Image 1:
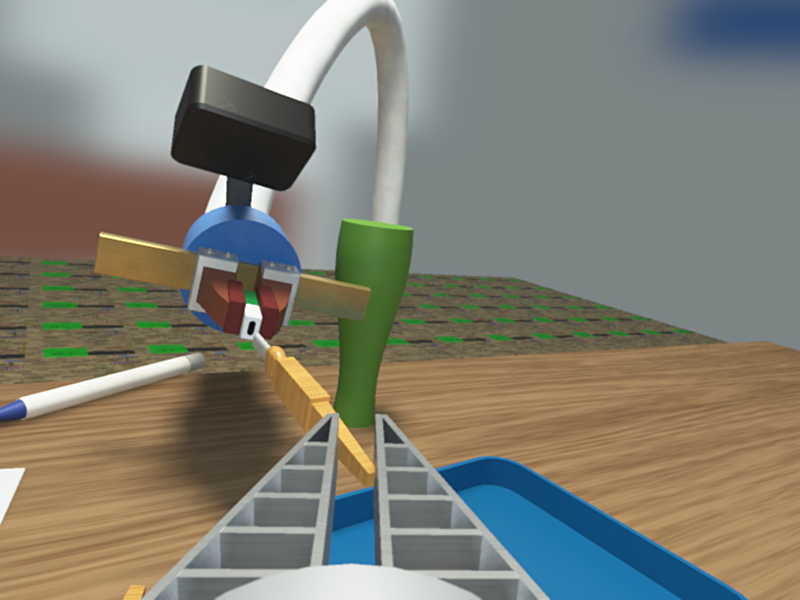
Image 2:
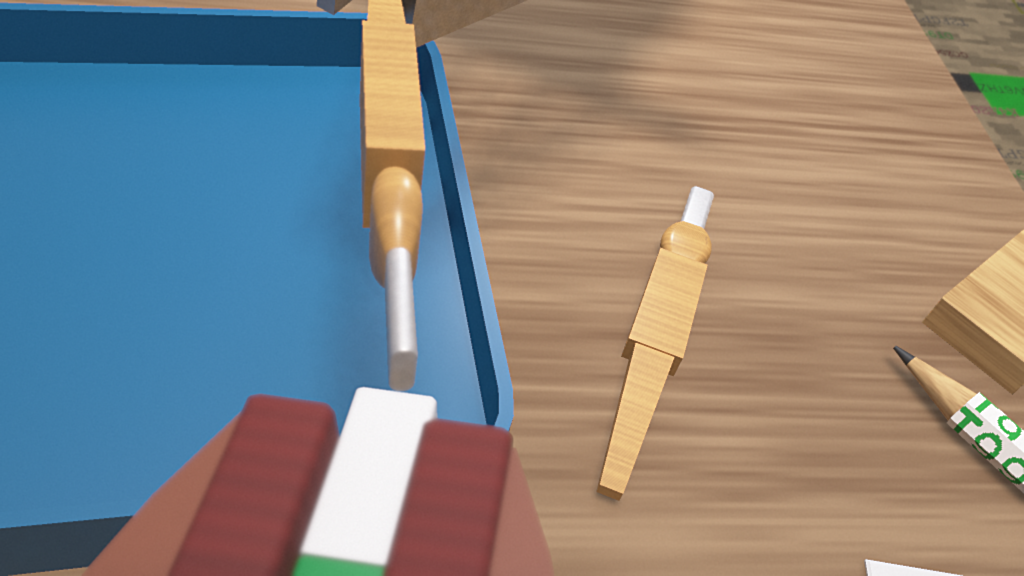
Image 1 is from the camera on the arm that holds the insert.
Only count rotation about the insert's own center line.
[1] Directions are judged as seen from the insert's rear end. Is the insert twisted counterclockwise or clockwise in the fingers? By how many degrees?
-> clockwise, 9 degrees
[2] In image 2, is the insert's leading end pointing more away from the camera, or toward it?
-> toward
